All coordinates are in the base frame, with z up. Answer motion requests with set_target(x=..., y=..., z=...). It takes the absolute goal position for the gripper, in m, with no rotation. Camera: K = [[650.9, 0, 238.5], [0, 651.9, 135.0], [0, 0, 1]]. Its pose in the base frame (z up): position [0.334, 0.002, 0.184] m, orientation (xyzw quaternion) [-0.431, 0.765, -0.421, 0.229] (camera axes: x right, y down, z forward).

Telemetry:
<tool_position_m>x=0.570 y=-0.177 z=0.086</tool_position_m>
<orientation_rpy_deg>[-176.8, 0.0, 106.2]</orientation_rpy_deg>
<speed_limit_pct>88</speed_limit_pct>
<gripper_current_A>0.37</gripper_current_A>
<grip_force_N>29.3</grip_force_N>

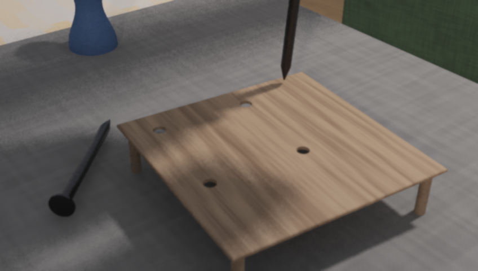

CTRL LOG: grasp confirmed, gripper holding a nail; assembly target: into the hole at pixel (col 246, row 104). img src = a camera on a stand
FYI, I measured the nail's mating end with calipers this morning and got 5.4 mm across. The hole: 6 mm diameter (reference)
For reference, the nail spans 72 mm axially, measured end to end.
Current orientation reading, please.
[-176.8, 0.0, 106.2]
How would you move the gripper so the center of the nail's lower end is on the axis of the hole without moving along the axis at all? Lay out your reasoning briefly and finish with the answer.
Now at x=0.570 y=-0.177 z=0.086
Move by x=-0.008 y=0.028 z=0.000
x: 0.570 - 0.008 = 0.562
y: -0.177 + 0.028 = -0.149
z: 0.086 + 0.000 = 0.086
So: set_target(x=0.562, y=-0.149, z=0.086)
